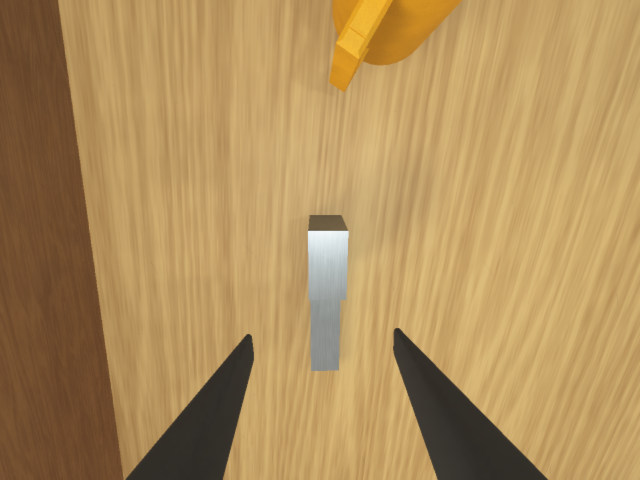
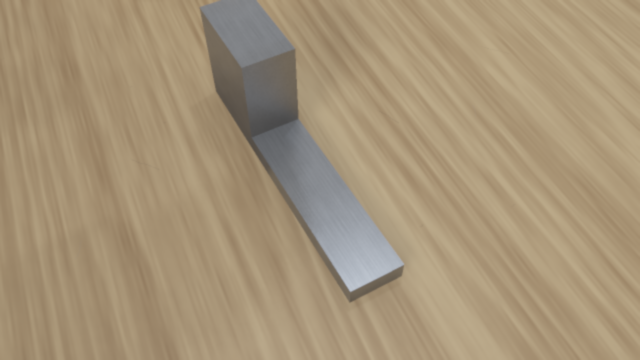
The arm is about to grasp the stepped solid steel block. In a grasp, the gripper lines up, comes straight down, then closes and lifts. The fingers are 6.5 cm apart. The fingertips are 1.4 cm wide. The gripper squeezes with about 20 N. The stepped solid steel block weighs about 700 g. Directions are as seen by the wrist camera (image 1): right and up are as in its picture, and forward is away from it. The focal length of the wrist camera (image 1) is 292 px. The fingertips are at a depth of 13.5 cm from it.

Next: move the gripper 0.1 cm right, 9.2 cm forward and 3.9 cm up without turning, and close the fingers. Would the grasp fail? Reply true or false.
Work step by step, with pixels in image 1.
Open fingertips: (281, 253) and (365, 249)
Their height above the table: 1.7 cm
Way in: clear.
The fingers overlap it by 3.7 cm from their tips.
Width at the pads: 2.5 cm
Once gripped, the pads press on it head-on.
Weight: about 700 g
Center of mass: (326, 273), 1.7 cm horizontally from the middle of where it's gripped
The pads can hold that.
Answer: false
